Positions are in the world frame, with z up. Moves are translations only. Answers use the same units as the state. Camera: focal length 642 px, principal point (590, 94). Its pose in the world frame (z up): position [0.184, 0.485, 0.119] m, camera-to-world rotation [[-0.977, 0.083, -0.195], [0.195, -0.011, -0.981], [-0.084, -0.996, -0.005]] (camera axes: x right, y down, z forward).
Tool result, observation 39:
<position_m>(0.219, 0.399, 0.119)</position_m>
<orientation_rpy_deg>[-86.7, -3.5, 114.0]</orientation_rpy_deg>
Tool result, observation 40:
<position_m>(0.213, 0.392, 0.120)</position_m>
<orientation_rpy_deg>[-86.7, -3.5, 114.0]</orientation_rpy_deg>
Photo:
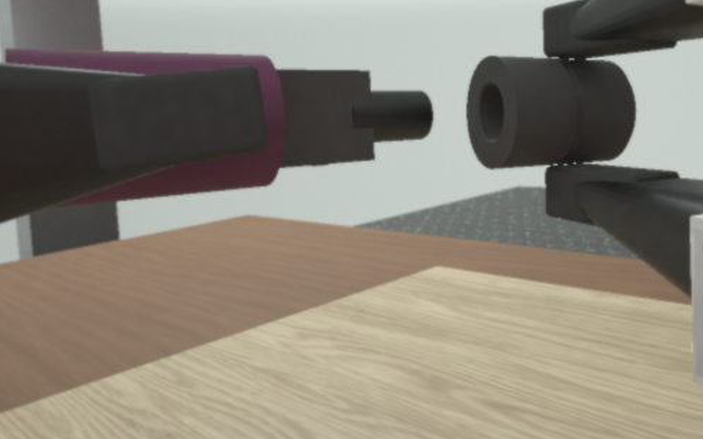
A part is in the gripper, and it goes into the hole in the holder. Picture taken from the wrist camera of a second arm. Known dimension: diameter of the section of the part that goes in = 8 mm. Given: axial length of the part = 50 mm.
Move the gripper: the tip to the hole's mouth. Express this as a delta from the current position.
(-0.011, 0.003, -0.001)
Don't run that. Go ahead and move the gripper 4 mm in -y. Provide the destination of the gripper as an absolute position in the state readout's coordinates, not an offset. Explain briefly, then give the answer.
Now at (0.213, 0.392, 0.120)
Move by (0.000, -0.004, 0.000)
x: 0.213 + 0.000 = 0.213
y: 0.392 - 0.004 = 0.388
z: 0.120 + 0.000 = 0.120
Answer: (0.213, 0.388, 0.120)
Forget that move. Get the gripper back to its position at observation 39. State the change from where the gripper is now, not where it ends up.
(0.006, 0.007, -0.001)
